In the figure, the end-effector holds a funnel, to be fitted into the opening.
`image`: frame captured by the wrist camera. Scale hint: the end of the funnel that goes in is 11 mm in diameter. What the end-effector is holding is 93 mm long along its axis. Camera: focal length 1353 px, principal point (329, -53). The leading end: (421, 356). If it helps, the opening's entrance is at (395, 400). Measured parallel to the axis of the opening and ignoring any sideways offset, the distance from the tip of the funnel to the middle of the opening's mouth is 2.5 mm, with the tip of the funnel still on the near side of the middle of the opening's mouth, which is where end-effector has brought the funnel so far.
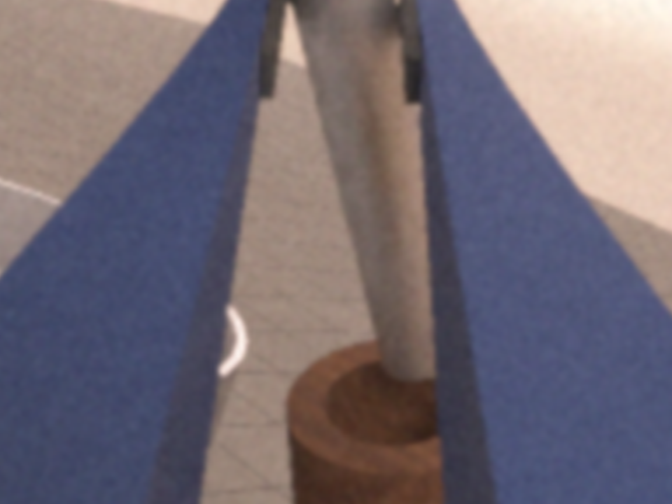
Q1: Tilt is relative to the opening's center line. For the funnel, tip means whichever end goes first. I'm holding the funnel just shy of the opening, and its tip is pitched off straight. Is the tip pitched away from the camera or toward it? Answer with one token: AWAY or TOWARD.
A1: TOWARD
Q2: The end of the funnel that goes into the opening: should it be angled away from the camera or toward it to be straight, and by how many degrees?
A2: Away from the camera, 3°
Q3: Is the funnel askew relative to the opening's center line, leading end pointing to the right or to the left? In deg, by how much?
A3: Right, 9°
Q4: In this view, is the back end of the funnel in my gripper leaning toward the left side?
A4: Yes
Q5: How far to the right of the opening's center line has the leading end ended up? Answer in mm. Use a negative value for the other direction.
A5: 3.0
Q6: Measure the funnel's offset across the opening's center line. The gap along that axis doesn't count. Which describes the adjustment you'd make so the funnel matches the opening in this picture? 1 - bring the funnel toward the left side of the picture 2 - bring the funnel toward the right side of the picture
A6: 1
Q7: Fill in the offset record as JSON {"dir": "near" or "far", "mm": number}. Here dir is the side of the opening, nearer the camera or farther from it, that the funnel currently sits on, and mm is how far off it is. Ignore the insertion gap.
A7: {"dir": "far", "mm": 4.1}
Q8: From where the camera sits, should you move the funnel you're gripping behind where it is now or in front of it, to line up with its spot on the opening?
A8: In front
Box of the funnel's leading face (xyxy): [382, 334, 461, 379]
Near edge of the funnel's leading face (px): (422, 379)
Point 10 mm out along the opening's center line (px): (391, 317)
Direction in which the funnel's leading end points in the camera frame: [0.21, 0.95, 0.23]
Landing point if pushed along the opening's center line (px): (422, 376)
